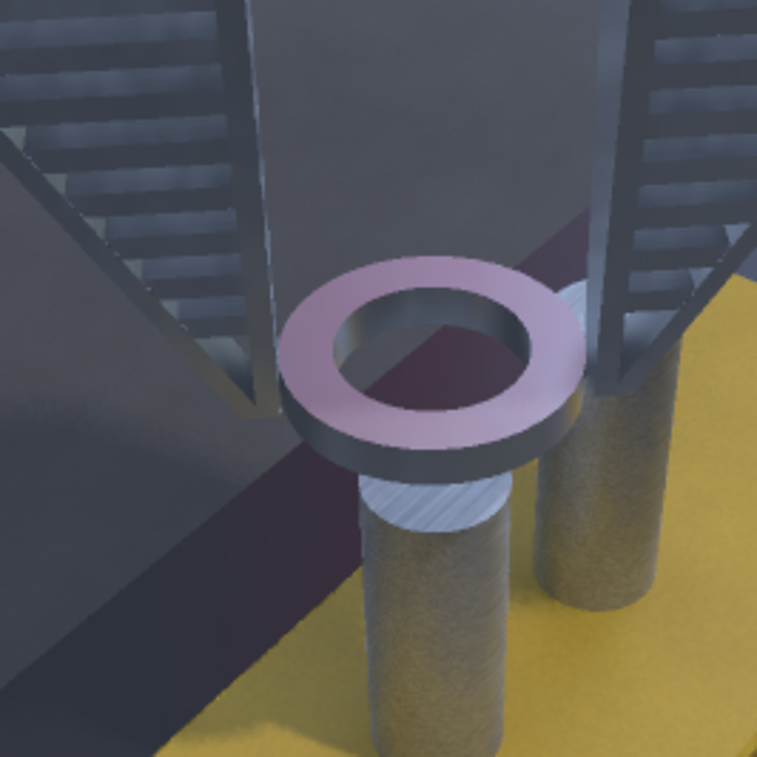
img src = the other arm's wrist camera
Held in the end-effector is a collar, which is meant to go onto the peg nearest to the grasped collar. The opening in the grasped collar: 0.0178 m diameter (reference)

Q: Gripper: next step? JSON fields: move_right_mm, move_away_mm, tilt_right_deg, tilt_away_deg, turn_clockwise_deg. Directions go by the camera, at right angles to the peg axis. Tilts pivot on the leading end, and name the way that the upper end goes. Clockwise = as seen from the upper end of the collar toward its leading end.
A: {"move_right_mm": 0.2, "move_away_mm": 0.2, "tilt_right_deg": 0, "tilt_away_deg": 0, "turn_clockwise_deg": 0}

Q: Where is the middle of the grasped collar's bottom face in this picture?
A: [432, 384]

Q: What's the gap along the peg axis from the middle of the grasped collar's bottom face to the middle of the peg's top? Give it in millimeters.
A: 11.9 mm

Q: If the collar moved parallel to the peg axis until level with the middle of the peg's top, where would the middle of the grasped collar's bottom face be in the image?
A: [432, 480]

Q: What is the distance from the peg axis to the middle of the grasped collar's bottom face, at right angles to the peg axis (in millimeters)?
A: 0.3 mm
